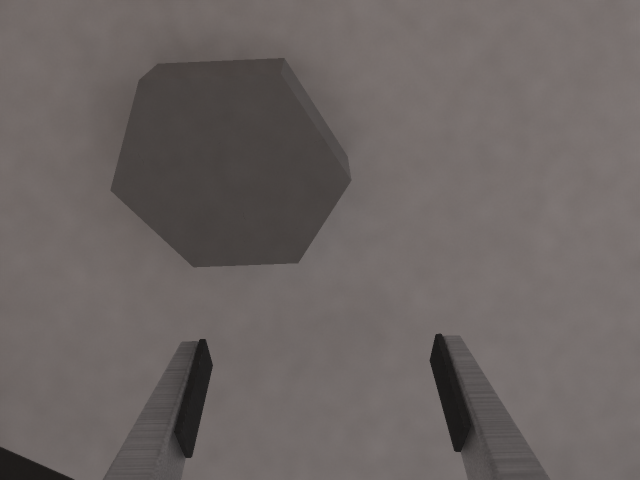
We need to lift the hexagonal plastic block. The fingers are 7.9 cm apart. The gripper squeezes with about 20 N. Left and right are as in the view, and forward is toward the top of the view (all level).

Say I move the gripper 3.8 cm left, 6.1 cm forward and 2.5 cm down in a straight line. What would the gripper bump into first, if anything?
The hexagonal plastic block
